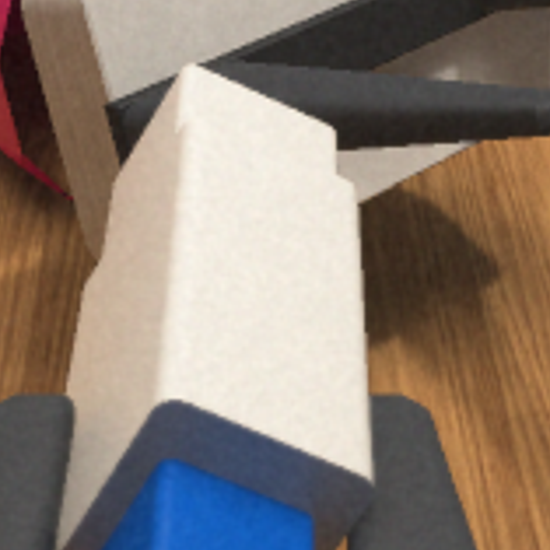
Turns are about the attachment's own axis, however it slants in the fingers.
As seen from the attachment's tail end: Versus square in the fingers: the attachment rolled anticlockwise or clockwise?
Clockwise

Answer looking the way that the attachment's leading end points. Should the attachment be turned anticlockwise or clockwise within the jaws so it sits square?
Anticlockwise

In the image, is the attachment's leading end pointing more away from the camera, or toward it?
Away
